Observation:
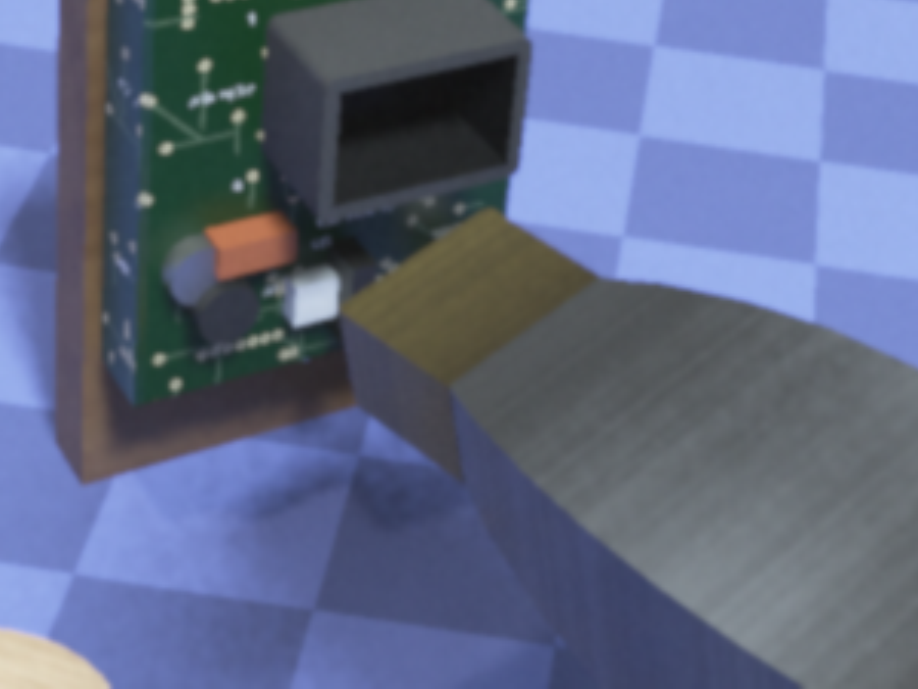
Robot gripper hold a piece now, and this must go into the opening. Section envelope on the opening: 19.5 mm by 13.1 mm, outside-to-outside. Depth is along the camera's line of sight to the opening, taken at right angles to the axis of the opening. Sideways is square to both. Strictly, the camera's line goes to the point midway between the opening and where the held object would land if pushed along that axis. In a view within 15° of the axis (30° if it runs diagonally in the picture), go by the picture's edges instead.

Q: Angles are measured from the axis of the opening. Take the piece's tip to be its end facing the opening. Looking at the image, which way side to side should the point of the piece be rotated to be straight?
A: Right
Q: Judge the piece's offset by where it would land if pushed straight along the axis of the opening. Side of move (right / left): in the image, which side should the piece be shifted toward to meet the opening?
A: Right
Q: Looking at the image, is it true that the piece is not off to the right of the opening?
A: Yes
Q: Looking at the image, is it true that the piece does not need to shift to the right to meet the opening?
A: No
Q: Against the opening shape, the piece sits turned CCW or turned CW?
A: CCW
